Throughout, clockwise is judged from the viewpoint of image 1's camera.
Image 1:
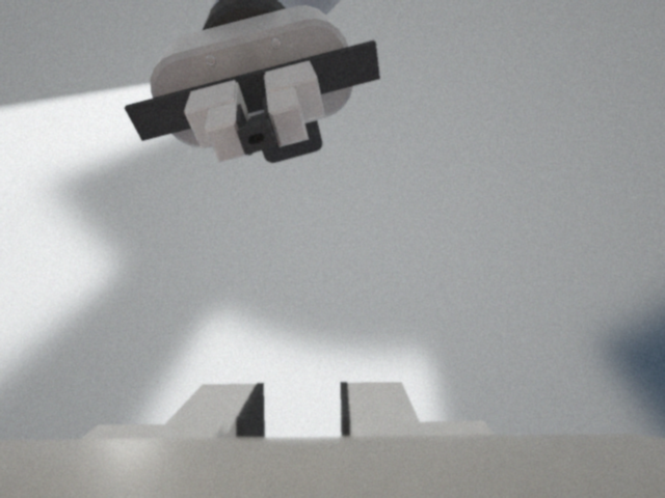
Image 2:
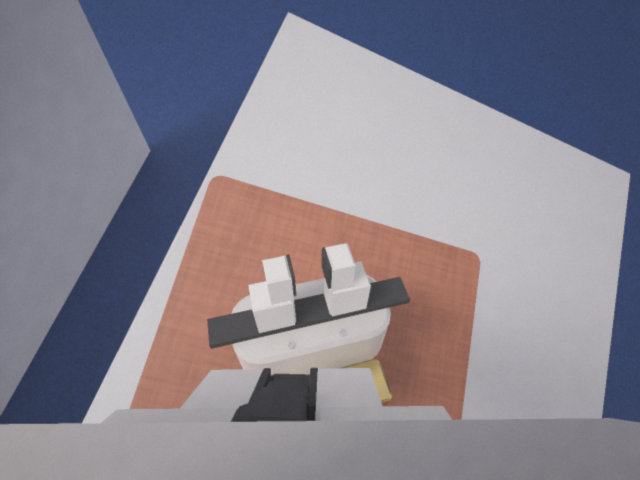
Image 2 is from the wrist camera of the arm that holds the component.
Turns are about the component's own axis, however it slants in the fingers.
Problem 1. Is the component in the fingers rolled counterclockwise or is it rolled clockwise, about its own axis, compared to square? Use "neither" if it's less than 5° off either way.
neither
